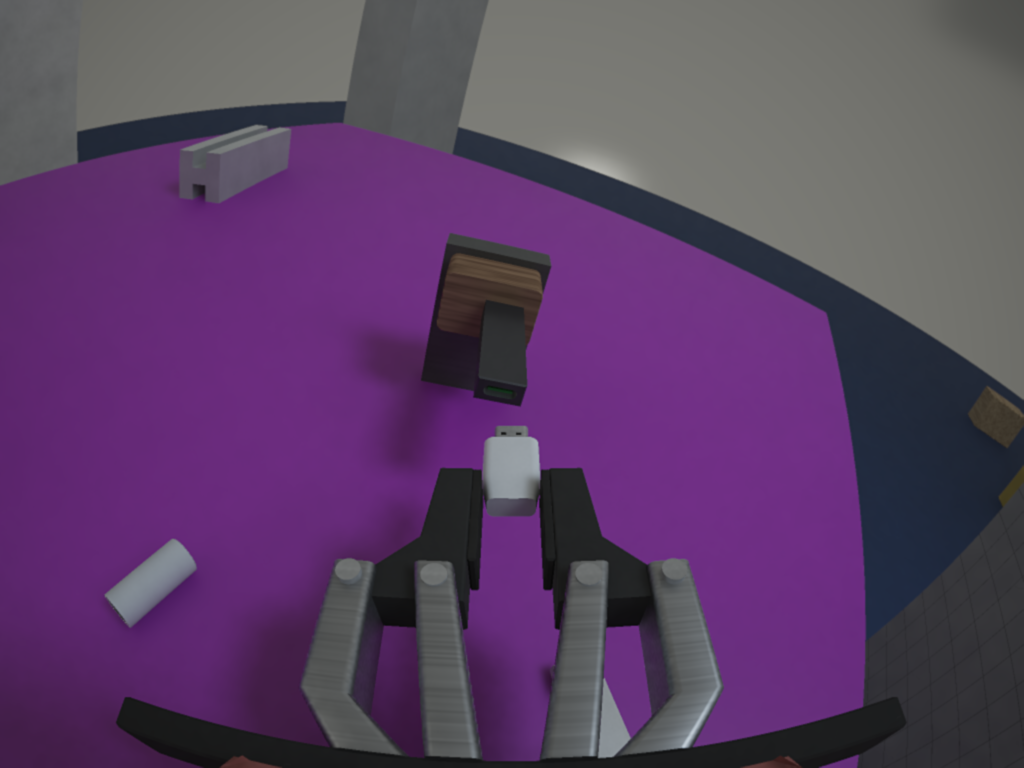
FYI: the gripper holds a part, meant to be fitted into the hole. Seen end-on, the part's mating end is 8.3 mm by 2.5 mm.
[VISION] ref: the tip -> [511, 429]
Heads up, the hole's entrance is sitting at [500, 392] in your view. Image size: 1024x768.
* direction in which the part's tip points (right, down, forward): [0.00, -0.56, 0.83]
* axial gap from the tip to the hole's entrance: 1.07 cm
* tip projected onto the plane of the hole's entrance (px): [511, 403]
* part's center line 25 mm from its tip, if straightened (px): [511, 504]
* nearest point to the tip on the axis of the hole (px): [499, 418]
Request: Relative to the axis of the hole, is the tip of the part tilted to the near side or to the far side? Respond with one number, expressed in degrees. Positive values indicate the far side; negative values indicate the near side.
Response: 1
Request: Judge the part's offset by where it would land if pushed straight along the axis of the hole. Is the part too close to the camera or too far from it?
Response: Too far
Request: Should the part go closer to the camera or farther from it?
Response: Closer
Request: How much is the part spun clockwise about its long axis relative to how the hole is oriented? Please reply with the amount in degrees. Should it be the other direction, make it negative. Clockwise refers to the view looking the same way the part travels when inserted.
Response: -14
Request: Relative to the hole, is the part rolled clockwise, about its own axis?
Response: no
